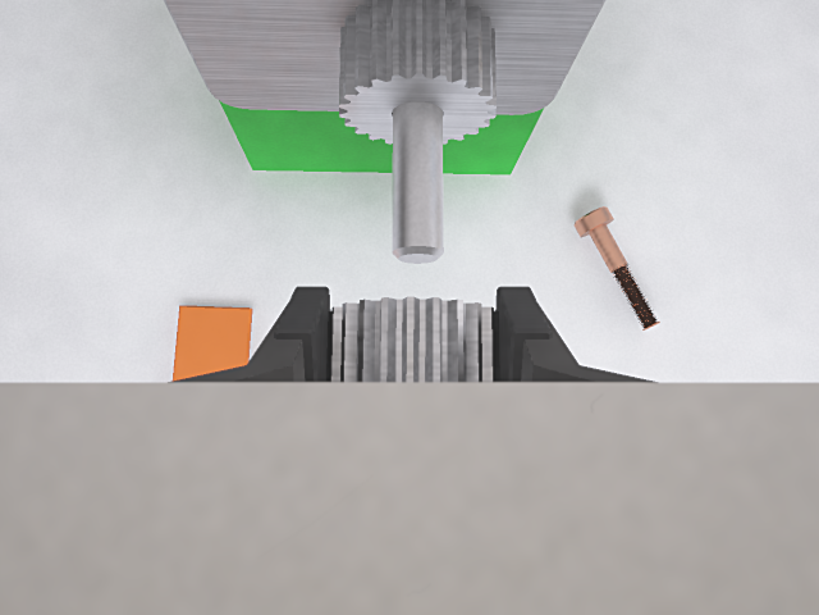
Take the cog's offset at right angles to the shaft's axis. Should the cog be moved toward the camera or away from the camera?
away from the camera
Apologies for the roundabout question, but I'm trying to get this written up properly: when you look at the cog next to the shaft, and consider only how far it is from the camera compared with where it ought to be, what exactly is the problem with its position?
It's too close to the camera
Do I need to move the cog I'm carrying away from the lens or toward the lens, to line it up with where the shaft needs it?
I need to move it away from the lens.
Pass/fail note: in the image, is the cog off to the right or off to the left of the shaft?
Off to the left
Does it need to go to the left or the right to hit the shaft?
right
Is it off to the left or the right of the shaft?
left
